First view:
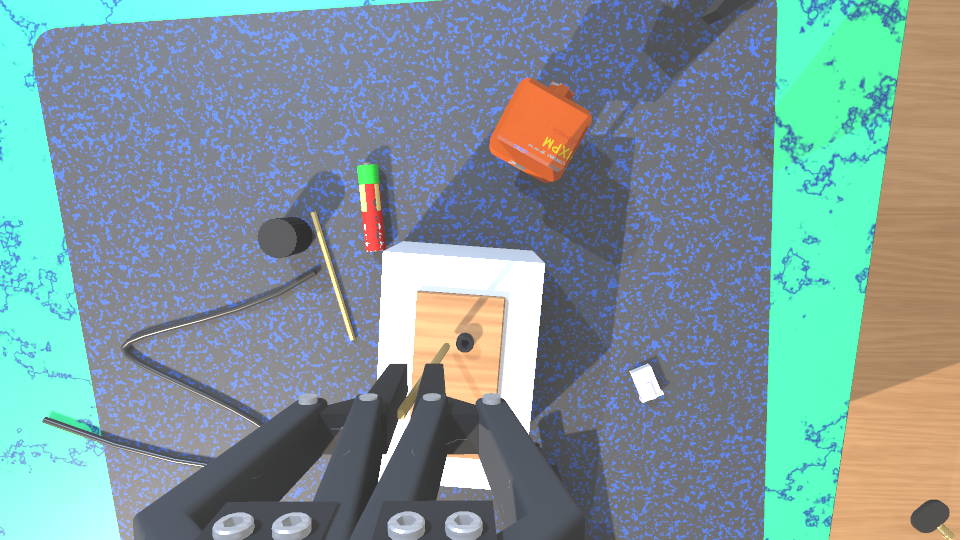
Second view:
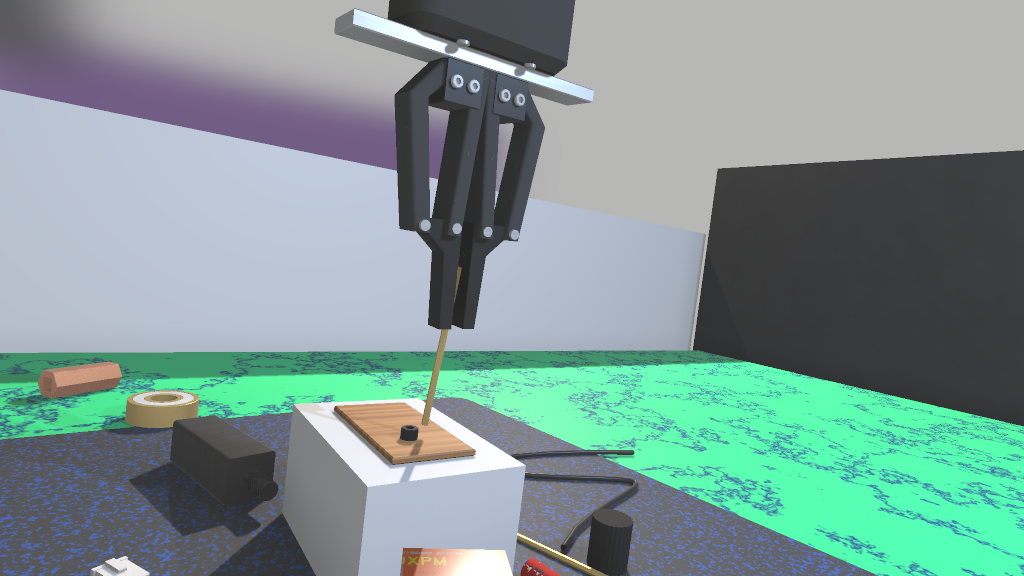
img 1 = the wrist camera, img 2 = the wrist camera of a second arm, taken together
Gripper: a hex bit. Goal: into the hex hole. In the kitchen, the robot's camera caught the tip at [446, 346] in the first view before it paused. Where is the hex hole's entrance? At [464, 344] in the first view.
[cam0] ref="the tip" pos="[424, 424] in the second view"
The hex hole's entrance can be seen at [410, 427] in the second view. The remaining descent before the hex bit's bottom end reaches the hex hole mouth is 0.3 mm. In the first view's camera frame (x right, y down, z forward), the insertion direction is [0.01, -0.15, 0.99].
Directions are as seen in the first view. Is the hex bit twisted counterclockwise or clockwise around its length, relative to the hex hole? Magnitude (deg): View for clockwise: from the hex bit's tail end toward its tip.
Hard to tell from this view: somewhere between 6° counterclockwise and 39° counterclockwise. A closer look or another angle would help.
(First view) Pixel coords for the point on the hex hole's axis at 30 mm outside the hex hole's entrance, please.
[462, 366]
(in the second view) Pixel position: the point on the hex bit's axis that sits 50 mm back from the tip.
[448, 314]
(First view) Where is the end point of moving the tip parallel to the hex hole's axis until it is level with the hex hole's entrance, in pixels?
[446, 345]
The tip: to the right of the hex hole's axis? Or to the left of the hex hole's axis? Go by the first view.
left
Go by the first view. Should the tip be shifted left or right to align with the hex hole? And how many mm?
right, 7.3 mm
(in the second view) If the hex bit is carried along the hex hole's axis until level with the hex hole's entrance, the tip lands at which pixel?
[424, 425]
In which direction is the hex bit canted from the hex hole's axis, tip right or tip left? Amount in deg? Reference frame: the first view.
right, 7°
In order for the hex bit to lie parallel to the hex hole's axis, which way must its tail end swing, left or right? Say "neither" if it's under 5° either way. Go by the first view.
right
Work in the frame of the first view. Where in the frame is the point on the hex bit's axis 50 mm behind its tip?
[418, 388]
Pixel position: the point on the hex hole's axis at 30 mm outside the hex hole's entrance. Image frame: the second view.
[417, 359]
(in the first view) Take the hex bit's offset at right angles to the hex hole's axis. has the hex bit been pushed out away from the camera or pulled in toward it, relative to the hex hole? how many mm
pushed out away from the camera, 2.1 mm
